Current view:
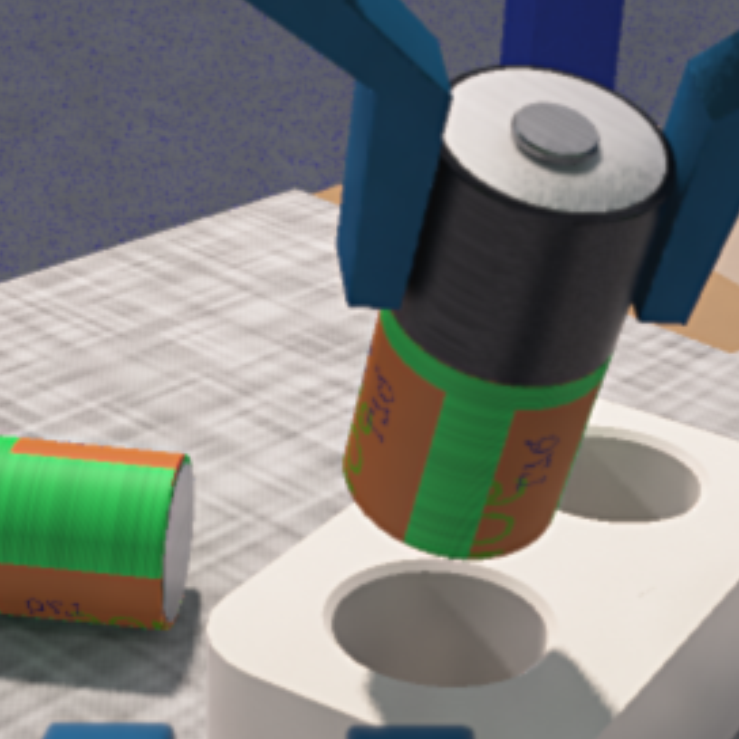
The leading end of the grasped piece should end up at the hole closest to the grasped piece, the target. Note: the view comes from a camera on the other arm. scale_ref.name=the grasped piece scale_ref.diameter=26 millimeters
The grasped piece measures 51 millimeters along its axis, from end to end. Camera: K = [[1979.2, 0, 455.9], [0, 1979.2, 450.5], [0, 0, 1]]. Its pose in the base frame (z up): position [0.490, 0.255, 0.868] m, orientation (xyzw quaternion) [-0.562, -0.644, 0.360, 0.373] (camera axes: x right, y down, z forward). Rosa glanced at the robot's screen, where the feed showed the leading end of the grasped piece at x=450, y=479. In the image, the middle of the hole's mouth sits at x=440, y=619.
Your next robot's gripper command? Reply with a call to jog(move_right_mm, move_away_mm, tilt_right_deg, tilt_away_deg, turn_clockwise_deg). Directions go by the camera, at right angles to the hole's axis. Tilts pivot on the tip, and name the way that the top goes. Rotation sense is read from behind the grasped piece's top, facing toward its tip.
jog(0.2, 1.2, -8, 17, 0)
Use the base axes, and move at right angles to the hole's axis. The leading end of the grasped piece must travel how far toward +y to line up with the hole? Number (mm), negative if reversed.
0
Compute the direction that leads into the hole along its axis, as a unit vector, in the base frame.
[0.00, 0.00, -1.00]
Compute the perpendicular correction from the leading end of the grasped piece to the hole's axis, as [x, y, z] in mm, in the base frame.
[-1.2, 0.2, 0.0]
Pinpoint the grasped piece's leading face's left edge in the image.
x=342, y=459
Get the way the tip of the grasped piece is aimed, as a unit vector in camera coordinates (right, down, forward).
[-0.21, 0.70, 0.69]
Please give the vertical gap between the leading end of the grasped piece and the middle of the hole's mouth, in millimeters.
20 mm
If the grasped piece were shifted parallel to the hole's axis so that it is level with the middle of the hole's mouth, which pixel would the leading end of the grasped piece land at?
x=438, y=624
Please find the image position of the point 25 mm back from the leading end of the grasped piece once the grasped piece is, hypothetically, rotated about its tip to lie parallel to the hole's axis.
x=467, y=284
